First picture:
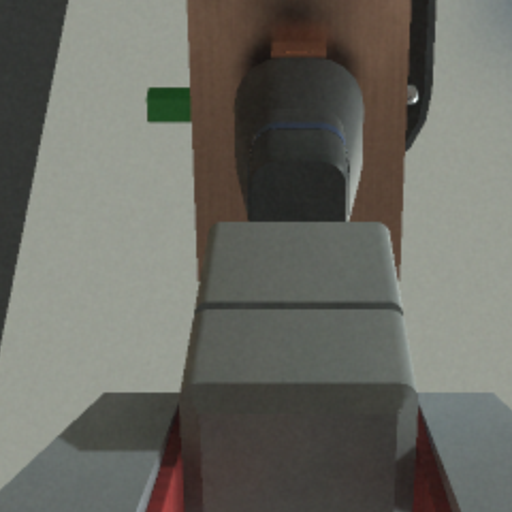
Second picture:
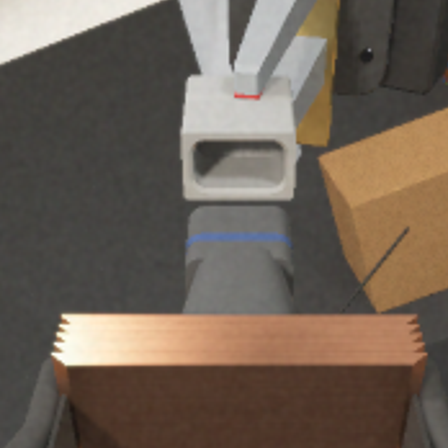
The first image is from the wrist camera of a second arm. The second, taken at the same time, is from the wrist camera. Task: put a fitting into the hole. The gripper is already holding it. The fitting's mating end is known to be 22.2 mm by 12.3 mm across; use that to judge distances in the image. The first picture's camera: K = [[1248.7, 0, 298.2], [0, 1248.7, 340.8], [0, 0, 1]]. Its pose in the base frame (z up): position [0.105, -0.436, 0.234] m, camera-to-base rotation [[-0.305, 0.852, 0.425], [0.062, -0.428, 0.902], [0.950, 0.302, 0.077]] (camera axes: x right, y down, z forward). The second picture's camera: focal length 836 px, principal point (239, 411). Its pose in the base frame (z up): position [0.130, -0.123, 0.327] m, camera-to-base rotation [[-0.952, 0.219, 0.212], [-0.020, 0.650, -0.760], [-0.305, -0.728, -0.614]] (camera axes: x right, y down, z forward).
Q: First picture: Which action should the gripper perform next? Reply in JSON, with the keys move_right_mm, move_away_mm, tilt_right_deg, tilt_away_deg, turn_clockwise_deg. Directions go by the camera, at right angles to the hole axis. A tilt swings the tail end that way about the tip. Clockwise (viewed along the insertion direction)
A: {"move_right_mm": 0.0, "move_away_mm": 0.1, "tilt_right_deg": 0, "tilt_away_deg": 0, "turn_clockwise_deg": 0}
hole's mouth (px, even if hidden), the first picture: (298, 348)
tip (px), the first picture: (298, 243)
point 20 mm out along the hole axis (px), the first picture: (298, 271)
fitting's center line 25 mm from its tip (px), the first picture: (298, 176)
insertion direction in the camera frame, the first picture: [0.00, 0.45, -0.89]
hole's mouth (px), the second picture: (238, 167)
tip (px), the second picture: (239, 229)
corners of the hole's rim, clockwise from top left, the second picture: (192, 143), (285, 143), (283, 190), (194, 190)
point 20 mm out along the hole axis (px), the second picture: (238, 209)
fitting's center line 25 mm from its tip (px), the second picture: (239, 296)
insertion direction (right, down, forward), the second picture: [0.00, -0.70, 0.72]
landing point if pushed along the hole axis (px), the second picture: (239, 167)
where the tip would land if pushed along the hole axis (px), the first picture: (298, 347)
